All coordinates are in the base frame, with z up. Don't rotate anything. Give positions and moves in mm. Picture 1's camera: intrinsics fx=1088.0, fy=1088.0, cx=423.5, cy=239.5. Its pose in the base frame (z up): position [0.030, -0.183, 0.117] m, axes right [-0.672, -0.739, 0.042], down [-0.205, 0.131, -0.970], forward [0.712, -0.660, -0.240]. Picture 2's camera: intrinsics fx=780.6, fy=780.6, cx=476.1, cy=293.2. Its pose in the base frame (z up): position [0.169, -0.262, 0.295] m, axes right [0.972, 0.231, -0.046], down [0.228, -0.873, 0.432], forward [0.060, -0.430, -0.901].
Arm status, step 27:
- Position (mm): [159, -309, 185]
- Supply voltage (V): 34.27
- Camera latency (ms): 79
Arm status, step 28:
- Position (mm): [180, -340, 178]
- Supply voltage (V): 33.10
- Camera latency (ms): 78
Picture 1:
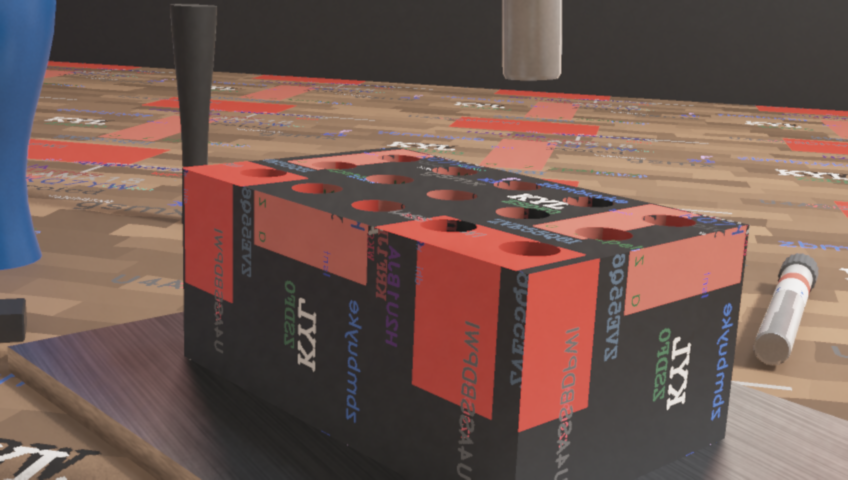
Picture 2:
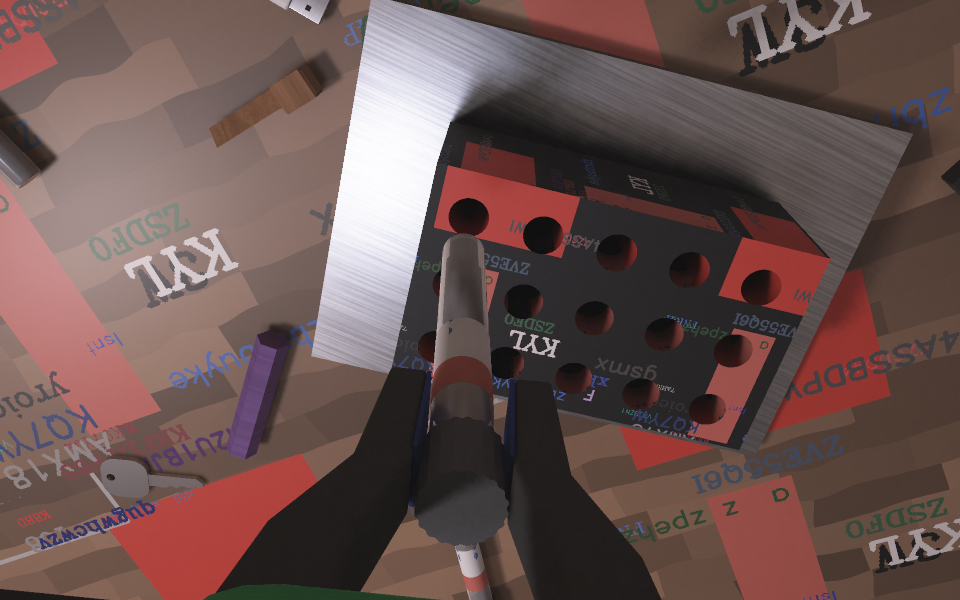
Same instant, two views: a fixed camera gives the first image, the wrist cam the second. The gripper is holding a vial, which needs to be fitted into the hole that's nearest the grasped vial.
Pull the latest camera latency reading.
78 ms
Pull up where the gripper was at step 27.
[159, -309, 185]
